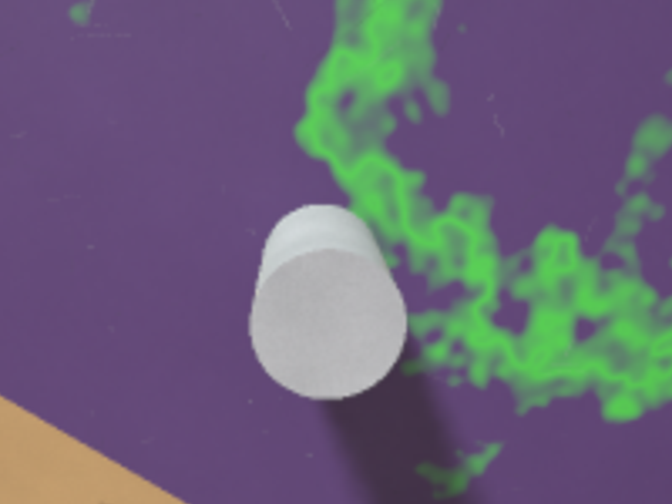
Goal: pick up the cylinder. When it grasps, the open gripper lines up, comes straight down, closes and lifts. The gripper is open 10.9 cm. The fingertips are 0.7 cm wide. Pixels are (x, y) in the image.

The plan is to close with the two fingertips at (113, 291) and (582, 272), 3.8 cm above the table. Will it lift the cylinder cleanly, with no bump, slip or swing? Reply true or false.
true
